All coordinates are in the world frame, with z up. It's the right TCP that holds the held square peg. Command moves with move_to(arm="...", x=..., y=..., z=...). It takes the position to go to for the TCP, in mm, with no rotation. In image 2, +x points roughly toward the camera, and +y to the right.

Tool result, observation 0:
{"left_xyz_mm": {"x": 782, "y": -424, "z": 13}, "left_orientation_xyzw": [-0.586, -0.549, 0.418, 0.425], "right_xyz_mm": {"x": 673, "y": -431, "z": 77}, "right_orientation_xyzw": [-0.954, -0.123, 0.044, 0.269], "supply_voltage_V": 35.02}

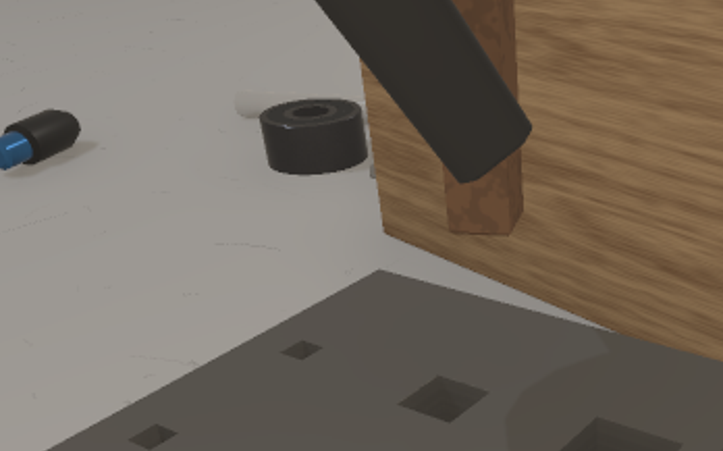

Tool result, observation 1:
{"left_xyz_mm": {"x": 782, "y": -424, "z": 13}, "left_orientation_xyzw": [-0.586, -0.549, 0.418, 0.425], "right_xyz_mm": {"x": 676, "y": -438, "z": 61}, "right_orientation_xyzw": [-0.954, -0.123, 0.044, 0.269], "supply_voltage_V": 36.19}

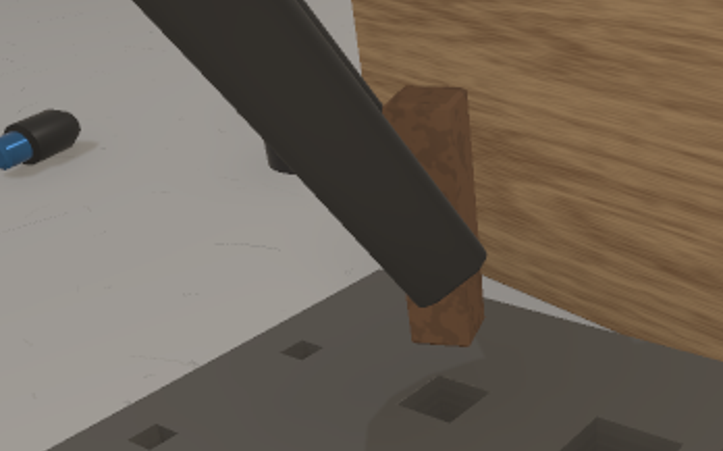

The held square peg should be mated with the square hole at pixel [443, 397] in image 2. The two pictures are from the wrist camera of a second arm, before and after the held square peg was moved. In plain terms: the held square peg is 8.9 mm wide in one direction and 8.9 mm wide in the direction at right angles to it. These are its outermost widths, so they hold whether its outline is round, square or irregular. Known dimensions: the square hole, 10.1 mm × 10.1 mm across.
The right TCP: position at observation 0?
{"x": 673, "y": -431, "z": 77}
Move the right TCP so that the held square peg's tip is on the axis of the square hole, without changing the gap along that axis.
move_to(arm="right", x=680, y=-439, z=61)
